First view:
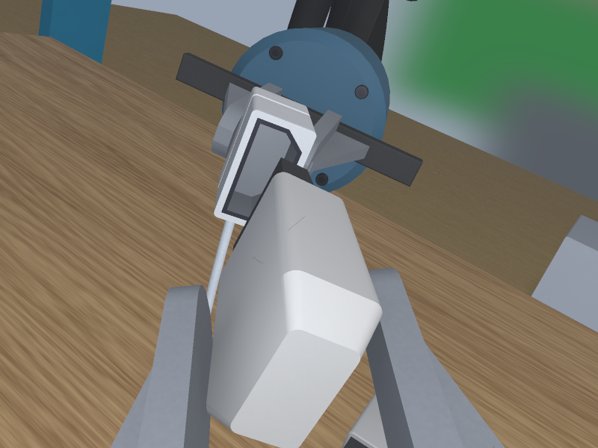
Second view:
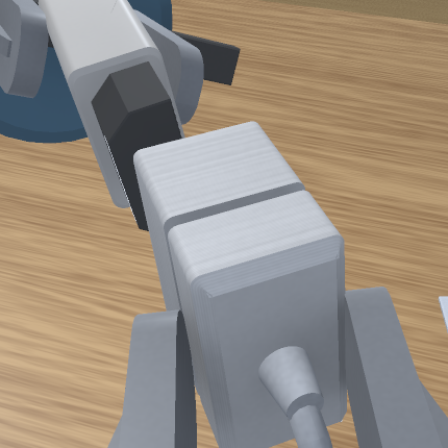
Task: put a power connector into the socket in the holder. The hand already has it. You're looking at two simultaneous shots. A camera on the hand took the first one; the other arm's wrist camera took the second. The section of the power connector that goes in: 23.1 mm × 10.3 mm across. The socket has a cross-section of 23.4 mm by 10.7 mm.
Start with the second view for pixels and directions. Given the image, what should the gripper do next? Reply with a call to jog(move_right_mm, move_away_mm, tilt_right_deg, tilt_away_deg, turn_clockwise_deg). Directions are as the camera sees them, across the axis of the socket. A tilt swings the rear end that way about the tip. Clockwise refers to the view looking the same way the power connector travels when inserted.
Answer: jog(3.4, -0.2, 0, 0, -6)
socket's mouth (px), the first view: (263, 175)
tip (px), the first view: (277, 212)
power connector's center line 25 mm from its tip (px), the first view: (283, 271)
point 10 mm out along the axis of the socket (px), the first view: (264, 191)
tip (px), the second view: (157, 177)
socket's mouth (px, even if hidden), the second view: (211, 228)
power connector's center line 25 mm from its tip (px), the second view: (122, 103)
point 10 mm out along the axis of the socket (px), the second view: (190, 189)
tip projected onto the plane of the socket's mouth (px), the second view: (188, 241)
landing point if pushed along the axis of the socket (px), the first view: (275, 183)

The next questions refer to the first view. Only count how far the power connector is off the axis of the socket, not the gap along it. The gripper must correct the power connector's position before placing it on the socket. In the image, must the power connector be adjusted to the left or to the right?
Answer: To the left

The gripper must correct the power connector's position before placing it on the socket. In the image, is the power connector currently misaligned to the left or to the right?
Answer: To the right

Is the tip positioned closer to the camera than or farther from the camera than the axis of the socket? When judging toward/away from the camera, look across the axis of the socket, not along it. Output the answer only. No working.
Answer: farther
